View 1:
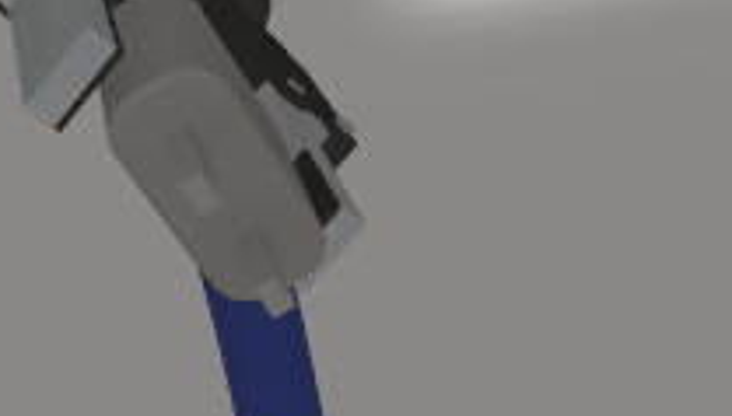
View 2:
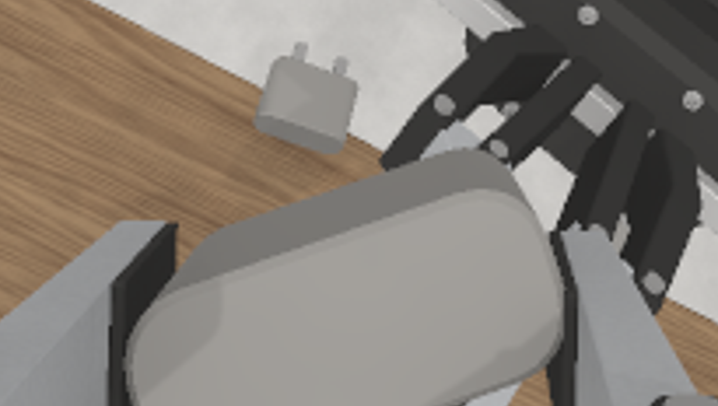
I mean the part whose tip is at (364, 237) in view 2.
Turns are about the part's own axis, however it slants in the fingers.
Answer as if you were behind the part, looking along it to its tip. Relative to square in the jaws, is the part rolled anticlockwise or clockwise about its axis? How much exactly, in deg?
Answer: 19.6° anticlockwise
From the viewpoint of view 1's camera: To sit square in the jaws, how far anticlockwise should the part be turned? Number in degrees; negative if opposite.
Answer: 19.6
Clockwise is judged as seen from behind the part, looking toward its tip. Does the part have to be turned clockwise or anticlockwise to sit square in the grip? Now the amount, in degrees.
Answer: 19.6° clockwise
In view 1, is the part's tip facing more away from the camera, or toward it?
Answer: Toward
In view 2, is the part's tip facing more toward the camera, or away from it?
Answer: Away
